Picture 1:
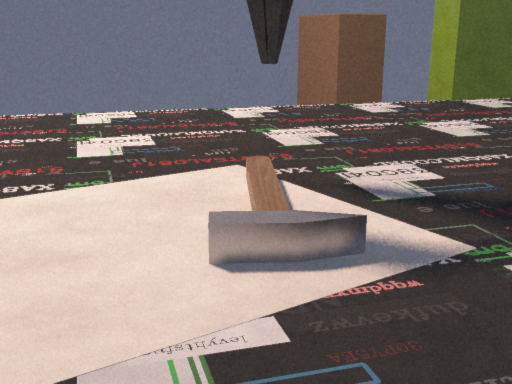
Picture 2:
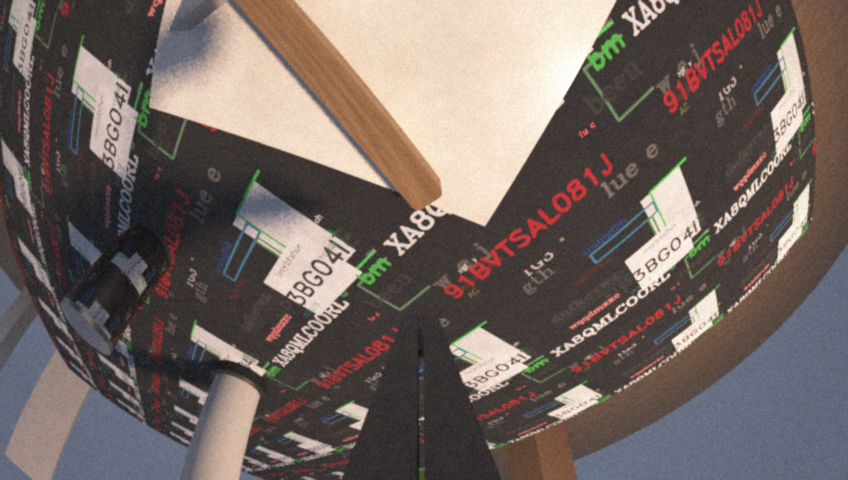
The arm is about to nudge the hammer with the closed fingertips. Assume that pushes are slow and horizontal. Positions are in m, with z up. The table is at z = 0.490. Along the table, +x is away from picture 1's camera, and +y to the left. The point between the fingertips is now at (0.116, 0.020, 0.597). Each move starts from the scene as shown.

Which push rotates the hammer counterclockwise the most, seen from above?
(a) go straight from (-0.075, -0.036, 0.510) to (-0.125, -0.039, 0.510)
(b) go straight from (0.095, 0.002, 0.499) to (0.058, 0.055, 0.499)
(b)

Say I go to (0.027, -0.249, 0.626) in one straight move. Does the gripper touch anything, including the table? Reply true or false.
false

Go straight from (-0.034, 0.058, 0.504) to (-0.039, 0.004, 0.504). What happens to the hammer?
It slides, and turns clockwise by about 30° (seen from above).
